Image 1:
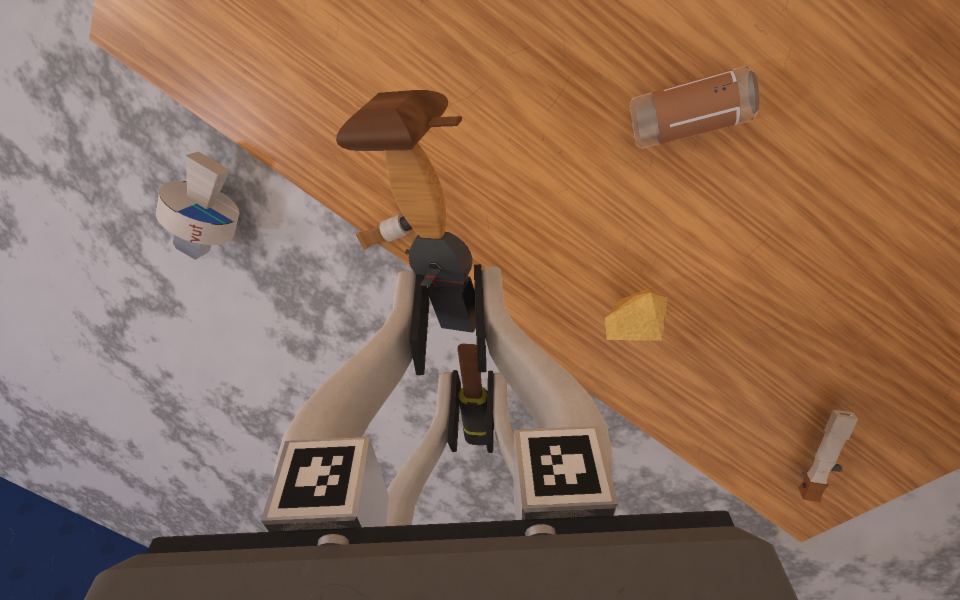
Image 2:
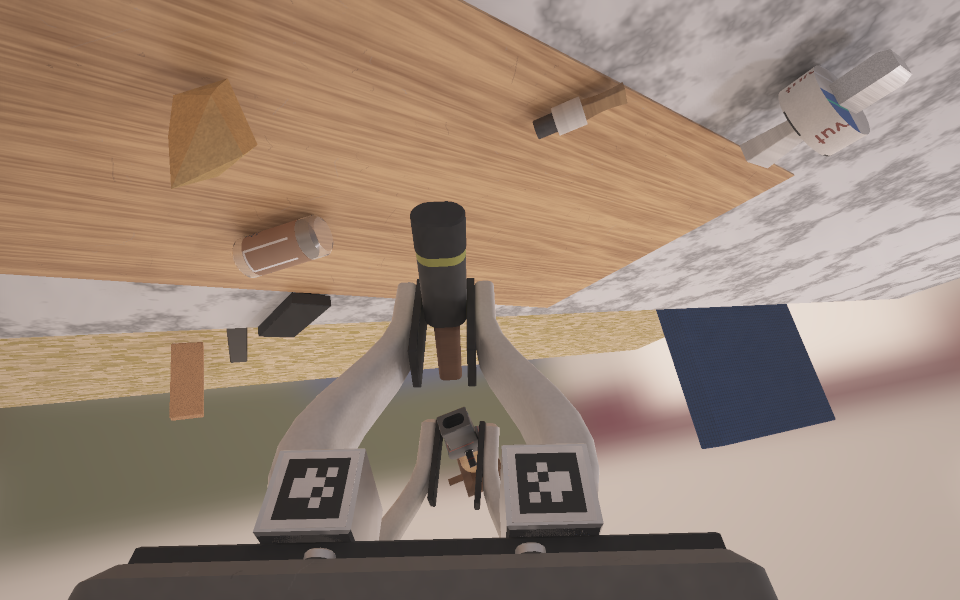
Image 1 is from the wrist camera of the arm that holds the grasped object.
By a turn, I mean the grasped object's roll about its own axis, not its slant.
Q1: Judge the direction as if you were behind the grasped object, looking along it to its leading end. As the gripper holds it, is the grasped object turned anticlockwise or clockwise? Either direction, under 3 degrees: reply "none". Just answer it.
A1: clockwise
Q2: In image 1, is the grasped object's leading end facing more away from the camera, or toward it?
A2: away
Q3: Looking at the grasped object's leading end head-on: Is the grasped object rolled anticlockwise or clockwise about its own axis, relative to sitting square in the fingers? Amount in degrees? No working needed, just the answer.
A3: anticlockwise, 22.8 degrees
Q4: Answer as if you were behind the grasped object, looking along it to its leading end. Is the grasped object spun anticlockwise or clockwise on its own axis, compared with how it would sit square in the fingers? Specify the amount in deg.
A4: clockwise, 22.8 degrees
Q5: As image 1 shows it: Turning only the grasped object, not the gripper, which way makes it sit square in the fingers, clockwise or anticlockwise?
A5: anticlockwise
